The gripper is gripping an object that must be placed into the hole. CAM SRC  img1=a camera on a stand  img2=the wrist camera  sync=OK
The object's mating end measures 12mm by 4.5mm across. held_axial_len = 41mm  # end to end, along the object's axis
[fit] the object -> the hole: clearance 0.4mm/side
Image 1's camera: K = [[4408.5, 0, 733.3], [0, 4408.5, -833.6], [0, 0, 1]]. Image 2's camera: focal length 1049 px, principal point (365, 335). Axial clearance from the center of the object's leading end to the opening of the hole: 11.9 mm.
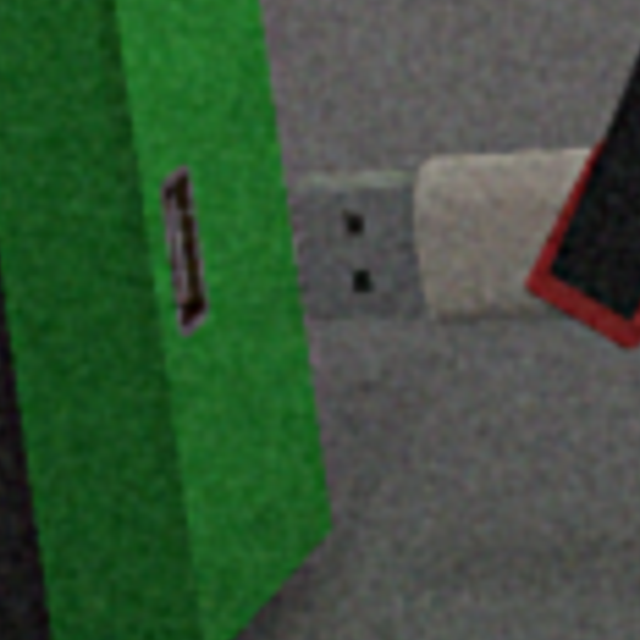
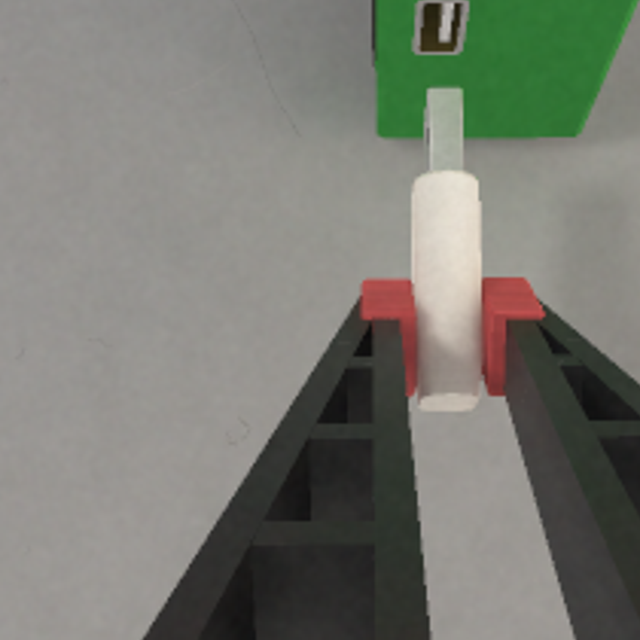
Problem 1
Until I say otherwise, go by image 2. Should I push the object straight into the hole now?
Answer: Yes. It's lined up and straight, so slide it straight in.
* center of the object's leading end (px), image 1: (307, 247)
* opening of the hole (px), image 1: (184, 250)
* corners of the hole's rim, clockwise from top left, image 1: (163, 190), (185, 172), (204, 310), (182, 329)
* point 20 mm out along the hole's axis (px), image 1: (391, 240)
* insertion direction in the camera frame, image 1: [-0.96, 0.11, 0.27]
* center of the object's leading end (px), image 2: (442, 107)
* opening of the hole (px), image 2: (440, 28)
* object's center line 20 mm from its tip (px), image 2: (445, 248)
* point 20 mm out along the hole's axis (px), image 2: (443, 162)
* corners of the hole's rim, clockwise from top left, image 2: (423, 2), (463, 2), (455, 51), (419, 51)
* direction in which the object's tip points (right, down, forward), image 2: [0.00, -0.97, 0.25]
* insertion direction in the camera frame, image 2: [-0.01, -0.97, 0.25]
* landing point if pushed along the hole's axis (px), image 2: (440, 29)
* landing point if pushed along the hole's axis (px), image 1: (184, 253)
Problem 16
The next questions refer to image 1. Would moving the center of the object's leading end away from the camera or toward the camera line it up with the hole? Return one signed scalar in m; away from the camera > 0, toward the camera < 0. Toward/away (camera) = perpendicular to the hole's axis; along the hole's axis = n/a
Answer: -0.0001
